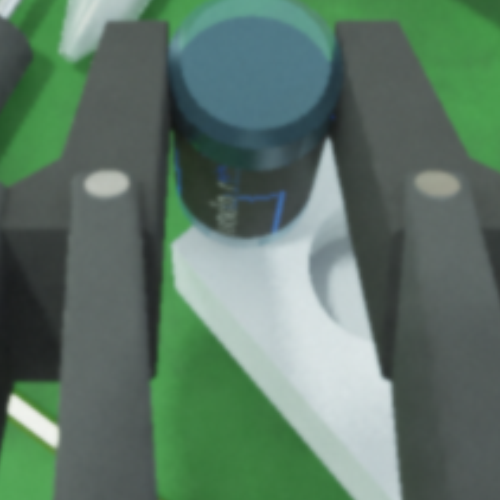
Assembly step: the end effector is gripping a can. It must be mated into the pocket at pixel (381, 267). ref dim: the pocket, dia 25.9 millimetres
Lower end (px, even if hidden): [243, 184]
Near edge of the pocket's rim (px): [362, 339]
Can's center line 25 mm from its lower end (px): [248, 132]
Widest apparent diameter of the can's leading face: 114 px
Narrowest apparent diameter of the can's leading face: 108 px
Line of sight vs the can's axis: 19°
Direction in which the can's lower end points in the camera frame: [0.00, 0.48, 0.88]
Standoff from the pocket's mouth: 1.2 mm
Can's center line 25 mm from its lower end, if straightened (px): [248, 132]

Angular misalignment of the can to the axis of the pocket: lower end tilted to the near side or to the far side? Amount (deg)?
0°

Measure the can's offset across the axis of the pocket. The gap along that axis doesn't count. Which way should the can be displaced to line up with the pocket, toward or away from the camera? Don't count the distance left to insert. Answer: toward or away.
toward

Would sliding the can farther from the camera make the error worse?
Yes

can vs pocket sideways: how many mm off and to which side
27.4 mm, left

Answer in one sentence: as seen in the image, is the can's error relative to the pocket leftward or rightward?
Its error is leftward.
